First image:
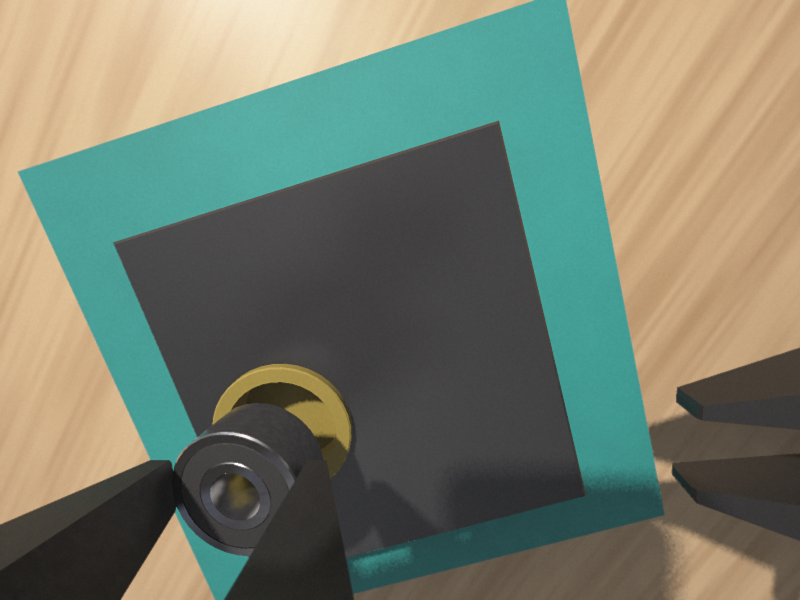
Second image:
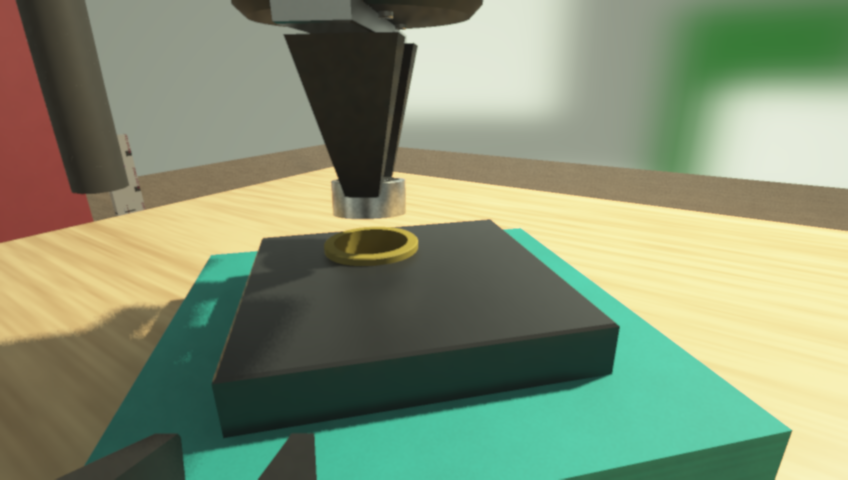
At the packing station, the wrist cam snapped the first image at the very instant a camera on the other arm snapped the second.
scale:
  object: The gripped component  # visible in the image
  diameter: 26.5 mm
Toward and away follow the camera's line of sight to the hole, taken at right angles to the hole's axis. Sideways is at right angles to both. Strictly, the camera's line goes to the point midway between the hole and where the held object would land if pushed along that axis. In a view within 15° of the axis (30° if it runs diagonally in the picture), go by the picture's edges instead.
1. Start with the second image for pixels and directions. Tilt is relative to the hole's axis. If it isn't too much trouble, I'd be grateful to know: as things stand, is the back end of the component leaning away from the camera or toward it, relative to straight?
Away
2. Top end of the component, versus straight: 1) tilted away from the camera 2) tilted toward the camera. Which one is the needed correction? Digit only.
2
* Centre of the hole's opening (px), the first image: (281, 434)
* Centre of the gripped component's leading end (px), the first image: (265, 459)
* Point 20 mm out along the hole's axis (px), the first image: (250, 487)
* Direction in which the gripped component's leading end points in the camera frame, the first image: [0.13, -0.19, 0.97]
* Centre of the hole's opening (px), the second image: (371, 240)
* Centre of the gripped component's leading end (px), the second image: (369, 213)
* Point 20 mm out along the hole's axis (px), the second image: (368, 187)
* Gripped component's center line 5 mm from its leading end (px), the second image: (369, 199)
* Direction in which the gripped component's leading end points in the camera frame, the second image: [0.01, 0.97, 0.23]
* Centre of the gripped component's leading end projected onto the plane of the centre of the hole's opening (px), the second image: (371, 240)
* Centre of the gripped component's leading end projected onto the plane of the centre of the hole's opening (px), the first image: (280, 434)
